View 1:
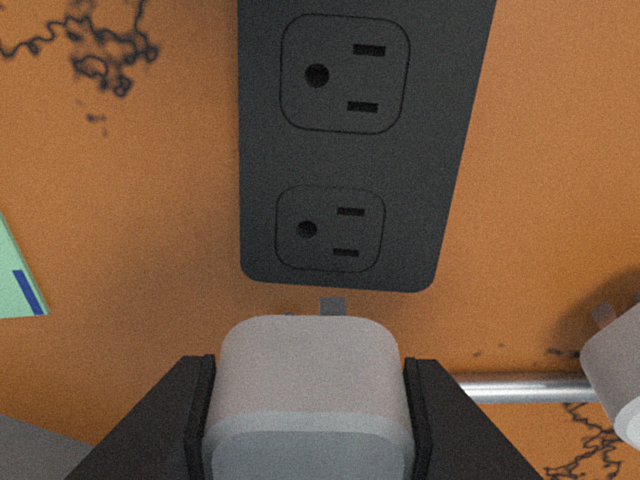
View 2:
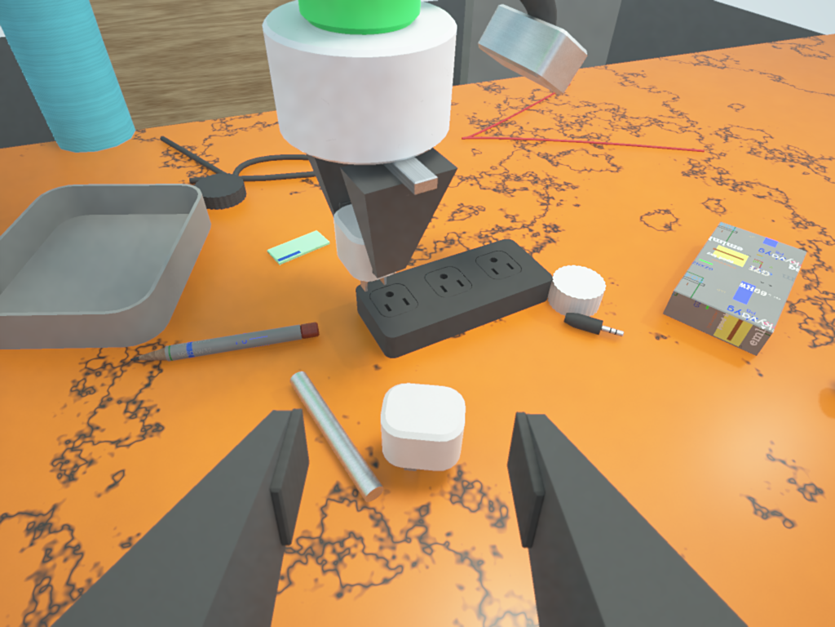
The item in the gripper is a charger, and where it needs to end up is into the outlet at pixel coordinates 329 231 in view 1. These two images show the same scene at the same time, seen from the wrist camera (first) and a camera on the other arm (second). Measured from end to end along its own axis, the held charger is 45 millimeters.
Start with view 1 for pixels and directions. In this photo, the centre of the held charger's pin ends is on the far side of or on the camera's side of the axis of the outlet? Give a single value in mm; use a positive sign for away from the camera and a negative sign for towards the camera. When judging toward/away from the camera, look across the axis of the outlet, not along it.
+14.0

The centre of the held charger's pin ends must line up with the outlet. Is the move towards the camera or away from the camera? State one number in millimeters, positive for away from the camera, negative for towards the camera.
-14.0

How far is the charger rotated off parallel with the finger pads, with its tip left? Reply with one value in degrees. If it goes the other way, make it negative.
0

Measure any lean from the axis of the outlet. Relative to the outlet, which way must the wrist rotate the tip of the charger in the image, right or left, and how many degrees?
Right, 2 degrees

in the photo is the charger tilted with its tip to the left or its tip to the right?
left

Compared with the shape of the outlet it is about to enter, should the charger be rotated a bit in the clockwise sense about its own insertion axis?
Yes

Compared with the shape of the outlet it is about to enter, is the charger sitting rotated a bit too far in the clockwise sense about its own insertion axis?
No
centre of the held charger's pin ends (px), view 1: (310, 318)
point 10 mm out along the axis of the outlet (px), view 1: (328, 252)
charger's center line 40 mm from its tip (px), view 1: (308, 456)
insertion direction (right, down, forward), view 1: [0.03, -0.54, 0.84]
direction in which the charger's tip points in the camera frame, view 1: [0.00, -0.54, 0.84]
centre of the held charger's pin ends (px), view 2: (369, 280)
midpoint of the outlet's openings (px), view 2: (393, 299)
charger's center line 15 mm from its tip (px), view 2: (368, 261)
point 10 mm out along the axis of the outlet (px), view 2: (393, 287)
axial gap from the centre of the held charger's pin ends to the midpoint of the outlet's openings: 19.1 mm
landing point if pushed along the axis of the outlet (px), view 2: (371, 303)
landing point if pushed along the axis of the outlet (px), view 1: (313, 273)

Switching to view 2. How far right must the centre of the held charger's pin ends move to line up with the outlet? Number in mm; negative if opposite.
+14.2

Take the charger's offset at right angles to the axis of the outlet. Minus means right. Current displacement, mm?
14.2 mm

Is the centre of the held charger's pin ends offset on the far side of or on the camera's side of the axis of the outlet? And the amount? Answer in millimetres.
camera's side, 2.6 mm
